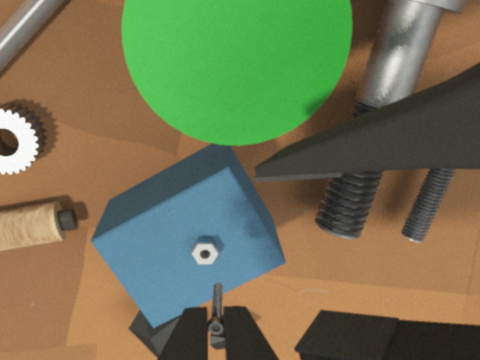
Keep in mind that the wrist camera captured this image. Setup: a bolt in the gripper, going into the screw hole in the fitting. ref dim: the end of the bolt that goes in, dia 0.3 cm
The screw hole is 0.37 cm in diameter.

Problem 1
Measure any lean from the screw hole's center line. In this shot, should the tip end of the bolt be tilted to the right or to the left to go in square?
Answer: It should be tilted to the left.
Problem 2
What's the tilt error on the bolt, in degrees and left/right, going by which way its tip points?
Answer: 4° right
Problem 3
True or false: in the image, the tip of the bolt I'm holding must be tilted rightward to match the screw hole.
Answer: False
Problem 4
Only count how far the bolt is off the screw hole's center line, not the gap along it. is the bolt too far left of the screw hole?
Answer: no
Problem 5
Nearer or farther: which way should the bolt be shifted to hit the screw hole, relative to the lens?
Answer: Farther
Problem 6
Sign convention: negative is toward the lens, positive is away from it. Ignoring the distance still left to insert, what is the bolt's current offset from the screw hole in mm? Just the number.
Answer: -1
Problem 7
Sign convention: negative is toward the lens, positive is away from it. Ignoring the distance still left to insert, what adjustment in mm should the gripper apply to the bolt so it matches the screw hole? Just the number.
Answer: 1
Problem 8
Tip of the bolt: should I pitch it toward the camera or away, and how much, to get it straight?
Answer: Away, 2°
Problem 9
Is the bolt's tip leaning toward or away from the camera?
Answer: It's leaning toward the camera.
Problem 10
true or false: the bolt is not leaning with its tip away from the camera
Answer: true
